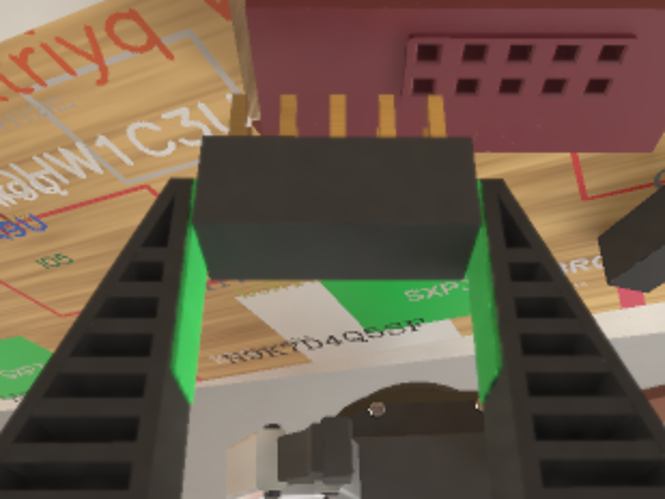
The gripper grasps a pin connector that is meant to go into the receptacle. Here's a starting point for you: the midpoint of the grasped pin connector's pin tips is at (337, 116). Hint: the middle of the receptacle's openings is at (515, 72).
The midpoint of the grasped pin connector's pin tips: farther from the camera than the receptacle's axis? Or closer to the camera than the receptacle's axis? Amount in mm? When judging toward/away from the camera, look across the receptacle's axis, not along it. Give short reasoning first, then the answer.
Leading end at (337, 116), receptacle at (515, 72)
Gap along the axis ≈ 10.7 mm
Pushed straight in, it lands at (337, 70)
Its miss has a component of 22.3 px closer to the camera
Scale that way ≈ 4.1 px/mm
Offset = 22.3 / 4.1 = 5.4 mm
Answer: closer, 5.4 mm
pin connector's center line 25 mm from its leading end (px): (337, 240)
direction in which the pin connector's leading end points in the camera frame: [-0.01, -0.87, 0.49]
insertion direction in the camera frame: [-0.01, -0.87, 0.49]
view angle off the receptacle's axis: 46°
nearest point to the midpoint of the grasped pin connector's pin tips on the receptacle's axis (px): (522, 117)
